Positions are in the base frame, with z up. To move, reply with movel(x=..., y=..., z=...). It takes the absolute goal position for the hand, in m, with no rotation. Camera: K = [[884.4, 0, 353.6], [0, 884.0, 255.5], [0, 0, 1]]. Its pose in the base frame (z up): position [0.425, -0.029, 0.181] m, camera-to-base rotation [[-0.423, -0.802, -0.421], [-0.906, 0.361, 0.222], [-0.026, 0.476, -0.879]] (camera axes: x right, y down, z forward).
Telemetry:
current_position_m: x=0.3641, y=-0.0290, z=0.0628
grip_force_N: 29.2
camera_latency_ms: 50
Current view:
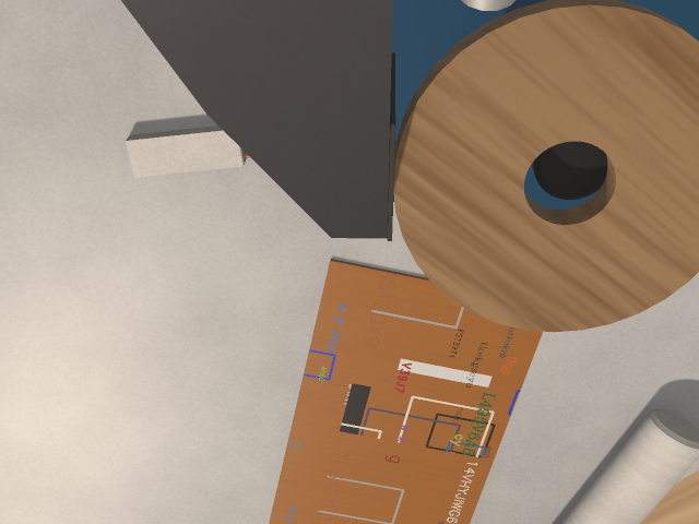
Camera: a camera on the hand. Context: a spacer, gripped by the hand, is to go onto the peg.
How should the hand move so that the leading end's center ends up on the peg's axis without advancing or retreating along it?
movel(x=0.3633, y=-0.0307, z=0.0628)
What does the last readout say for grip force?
29.2 N
